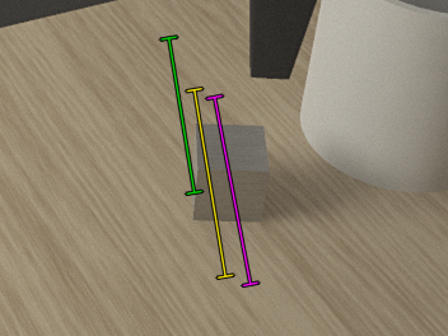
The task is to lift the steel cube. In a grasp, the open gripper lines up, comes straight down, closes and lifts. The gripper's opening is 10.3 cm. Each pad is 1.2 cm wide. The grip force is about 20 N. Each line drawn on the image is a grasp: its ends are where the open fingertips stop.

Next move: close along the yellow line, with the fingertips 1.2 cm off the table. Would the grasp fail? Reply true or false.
false
